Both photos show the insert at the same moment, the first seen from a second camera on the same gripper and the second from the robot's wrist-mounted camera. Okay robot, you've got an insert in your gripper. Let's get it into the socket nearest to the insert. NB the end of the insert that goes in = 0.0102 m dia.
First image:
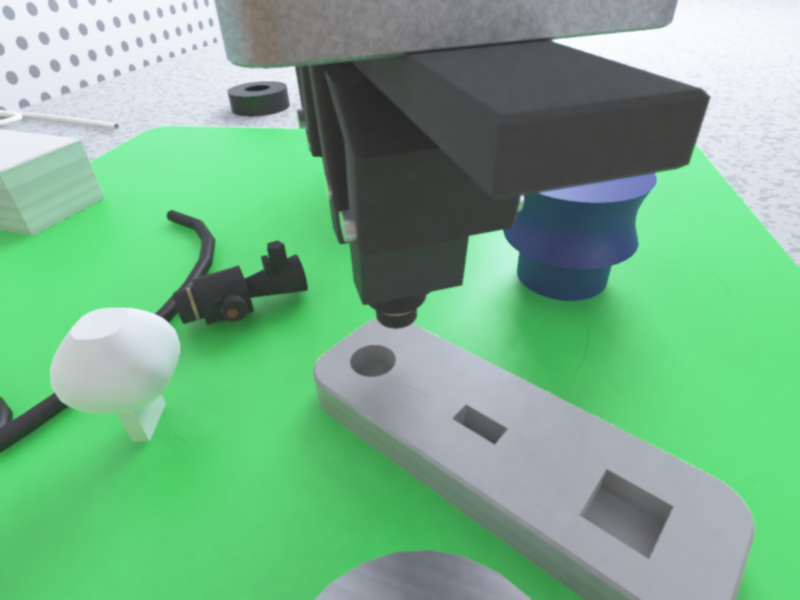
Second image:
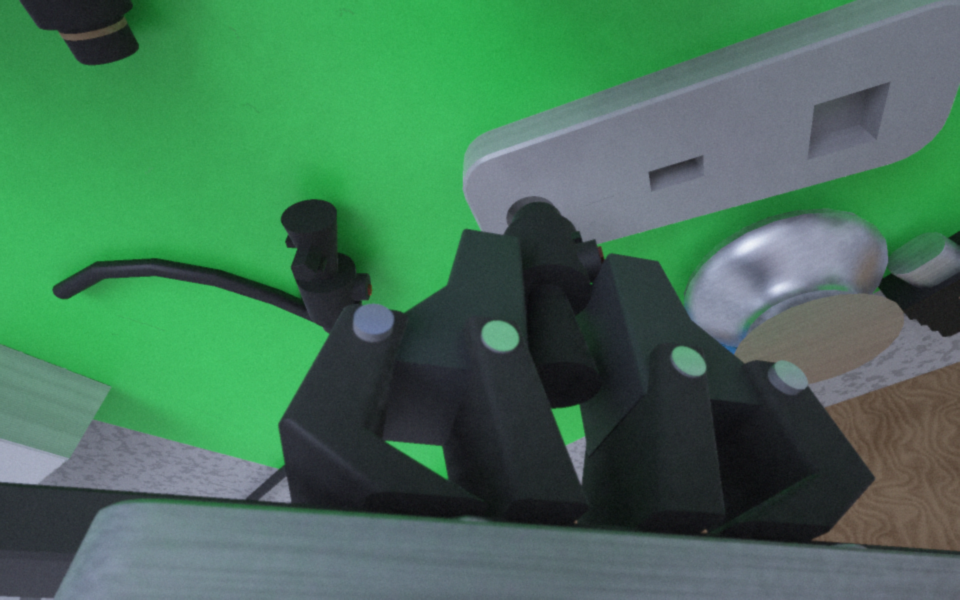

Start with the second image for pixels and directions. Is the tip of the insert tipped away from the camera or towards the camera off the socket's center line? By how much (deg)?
0°
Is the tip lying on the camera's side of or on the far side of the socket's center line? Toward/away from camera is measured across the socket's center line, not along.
Camera's side
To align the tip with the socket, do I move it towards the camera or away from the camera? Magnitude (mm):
7 mm away
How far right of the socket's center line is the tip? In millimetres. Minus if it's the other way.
1
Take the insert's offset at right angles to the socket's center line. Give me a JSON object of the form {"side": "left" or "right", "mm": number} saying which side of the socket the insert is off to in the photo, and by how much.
{"side": "right", "mm": 1}
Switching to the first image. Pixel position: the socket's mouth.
(373, 360)
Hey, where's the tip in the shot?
(396, 316)
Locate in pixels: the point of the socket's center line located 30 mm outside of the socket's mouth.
(363, 258)
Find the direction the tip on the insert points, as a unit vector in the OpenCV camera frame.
[0.04, 0.80, 0.59]
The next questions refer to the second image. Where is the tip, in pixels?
(536, 221)
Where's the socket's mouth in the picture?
(531, 217)
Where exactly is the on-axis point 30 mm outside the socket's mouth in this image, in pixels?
(543, 318)
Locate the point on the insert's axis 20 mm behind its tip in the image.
(546, 294)
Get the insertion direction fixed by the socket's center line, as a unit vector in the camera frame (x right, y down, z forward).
[0.00, -0.74, 0.68]
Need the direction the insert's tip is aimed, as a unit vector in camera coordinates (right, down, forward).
[0.00, -0.74, 0.68]
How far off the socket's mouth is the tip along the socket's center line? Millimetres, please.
11 mm
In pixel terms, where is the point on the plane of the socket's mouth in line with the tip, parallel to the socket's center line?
(532, 189)
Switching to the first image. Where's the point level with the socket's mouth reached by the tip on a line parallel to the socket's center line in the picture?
(398, 349)
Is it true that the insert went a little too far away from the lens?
Yes
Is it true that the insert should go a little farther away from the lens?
No
